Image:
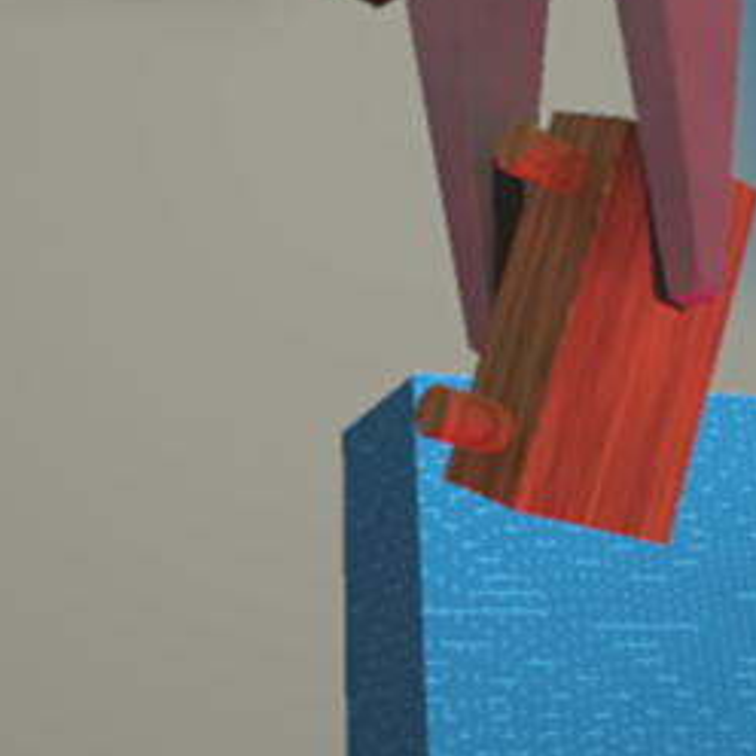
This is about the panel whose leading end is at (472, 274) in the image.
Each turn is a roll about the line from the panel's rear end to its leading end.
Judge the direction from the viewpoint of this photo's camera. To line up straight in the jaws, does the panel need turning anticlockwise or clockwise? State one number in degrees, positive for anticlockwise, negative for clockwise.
24

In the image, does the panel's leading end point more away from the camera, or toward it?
Toward
